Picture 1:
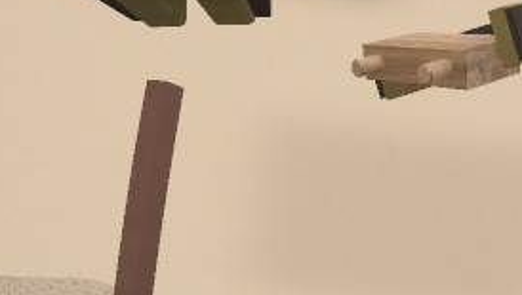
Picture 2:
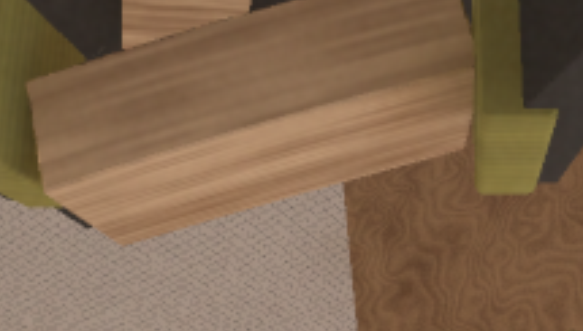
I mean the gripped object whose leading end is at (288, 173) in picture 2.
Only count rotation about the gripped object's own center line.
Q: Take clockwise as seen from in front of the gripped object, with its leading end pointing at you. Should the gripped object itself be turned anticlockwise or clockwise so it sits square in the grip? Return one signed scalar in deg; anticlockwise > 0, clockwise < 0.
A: 15.7

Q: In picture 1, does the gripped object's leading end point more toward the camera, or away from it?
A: toward

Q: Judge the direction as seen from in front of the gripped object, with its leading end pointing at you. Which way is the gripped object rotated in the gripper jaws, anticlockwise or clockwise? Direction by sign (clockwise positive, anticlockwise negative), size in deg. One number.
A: 15.7

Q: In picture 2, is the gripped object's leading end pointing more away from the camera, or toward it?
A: away

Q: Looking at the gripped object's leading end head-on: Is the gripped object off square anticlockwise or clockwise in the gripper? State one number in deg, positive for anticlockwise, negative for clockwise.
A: -15.7
